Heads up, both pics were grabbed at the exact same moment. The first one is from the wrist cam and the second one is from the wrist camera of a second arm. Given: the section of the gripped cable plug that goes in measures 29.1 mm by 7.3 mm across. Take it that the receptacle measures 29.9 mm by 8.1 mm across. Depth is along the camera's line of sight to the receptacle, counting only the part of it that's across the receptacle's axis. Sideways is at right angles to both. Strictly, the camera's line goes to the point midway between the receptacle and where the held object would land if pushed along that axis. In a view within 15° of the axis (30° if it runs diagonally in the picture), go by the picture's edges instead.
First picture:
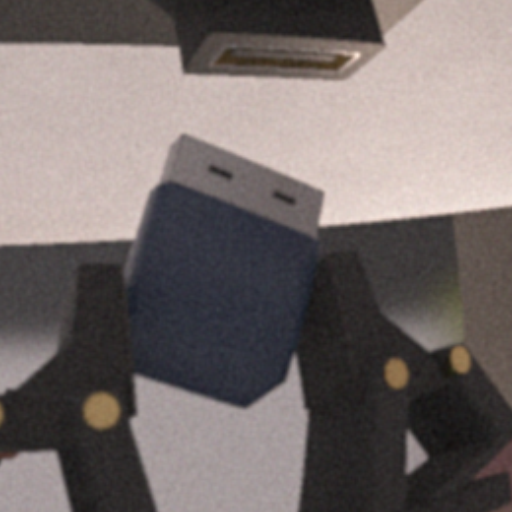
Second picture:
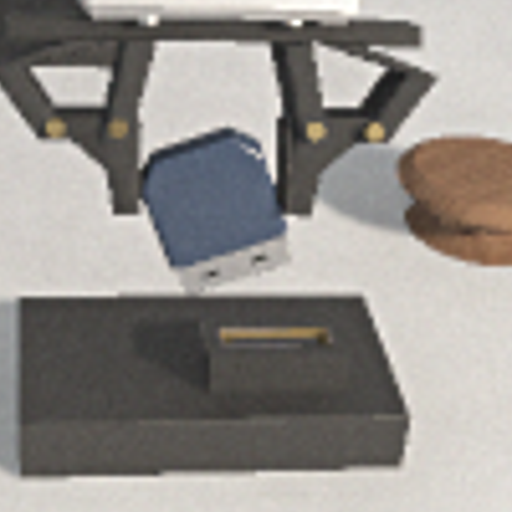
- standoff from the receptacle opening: 21 mm
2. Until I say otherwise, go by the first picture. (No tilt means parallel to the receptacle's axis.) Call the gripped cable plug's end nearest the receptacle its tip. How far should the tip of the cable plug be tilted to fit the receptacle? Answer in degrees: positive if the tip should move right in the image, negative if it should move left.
-18.2°
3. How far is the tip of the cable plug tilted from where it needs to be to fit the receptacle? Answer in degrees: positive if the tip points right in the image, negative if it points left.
+18.2°
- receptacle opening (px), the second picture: (275, 337)
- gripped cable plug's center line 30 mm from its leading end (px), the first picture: (204, 335)
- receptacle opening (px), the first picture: (286, 59)
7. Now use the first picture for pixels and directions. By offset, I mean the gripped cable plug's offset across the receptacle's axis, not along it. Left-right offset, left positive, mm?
10 mm
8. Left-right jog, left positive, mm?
-10 mm
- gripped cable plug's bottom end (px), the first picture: (249, 168)
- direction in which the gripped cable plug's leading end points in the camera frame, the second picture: [0.32, 0.70, 0.64]
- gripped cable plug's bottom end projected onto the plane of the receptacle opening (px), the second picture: (232, 338)
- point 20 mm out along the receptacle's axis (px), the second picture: (282, 275)
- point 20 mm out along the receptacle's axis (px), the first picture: (304, 160)
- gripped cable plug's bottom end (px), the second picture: (238, 271)
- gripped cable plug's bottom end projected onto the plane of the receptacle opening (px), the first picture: (232, 57)
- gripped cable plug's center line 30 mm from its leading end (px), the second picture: (203, 176)
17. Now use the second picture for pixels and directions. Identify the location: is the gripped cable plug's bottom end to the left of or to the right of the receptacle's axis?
left
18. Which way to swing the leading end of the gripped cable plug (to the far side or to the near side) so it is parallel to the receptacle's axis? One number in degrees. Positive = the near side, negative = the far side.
+4.3
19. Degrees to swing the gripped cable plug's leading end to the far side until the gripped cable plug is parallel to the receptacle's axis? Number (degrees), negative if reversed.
-4.3
